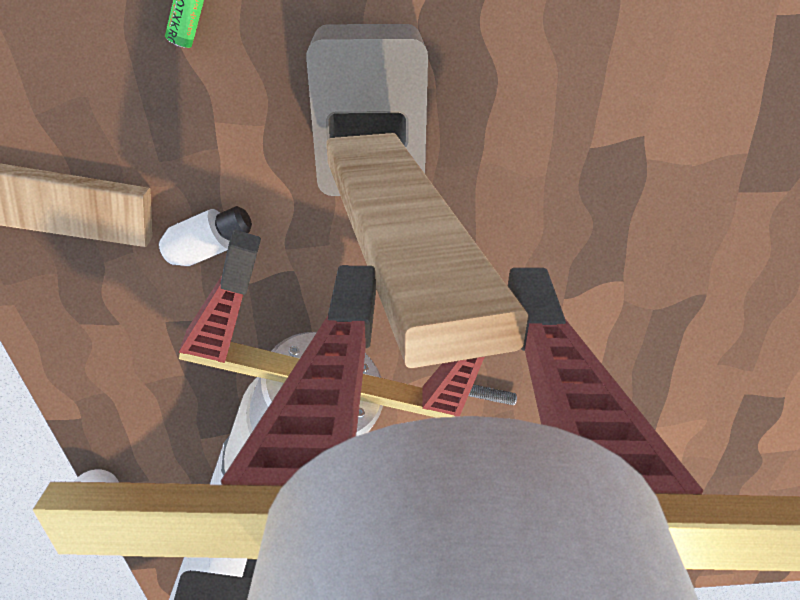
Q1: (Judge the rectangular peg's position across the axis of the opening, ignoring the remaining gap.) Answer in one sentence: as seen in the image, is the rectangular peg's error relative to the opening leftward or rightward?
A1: Its error is leftward.
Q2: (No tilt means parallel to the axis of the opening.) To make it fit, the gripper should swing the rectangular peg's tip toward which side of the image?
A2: Right
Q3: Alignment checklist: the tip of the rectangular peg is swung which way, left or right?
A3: left
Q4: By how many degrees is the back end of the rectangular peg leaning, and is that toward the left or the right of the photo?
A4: 11.3°, toward the right.
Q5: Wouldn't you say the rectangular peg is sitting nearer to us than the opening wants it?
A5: No
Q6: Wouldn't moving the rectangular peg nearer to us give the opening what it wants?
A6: Yes
